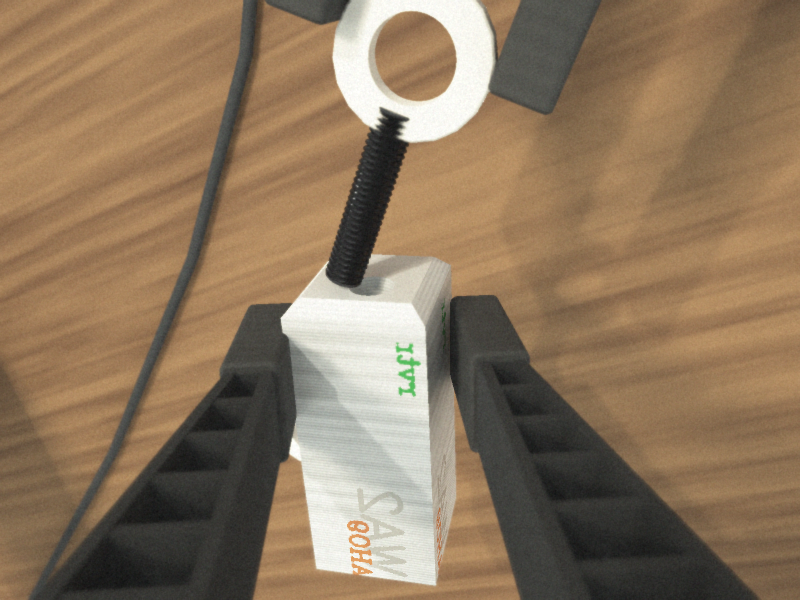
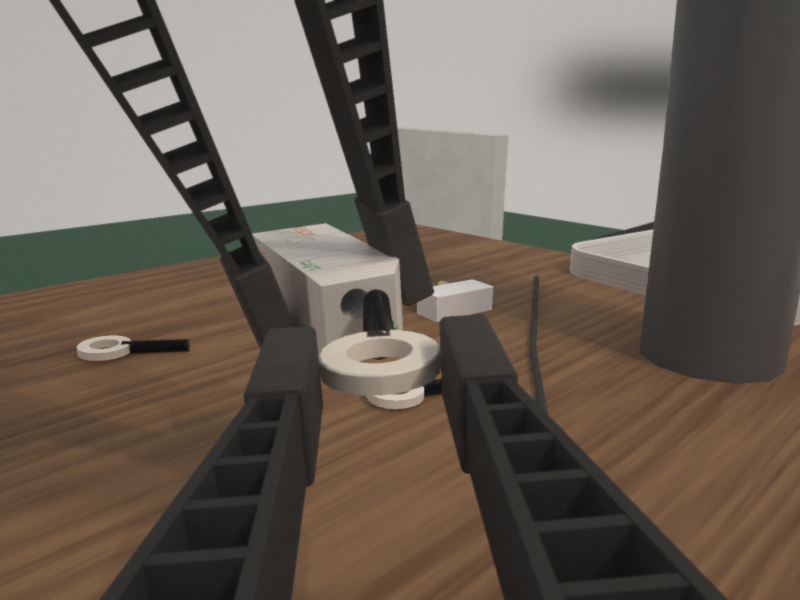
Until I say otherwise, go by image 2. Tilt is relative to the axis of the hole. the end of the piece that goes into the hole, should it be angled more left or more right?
left
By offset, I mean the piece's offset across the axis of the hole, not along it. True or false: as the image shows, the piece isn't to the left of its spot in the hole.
True
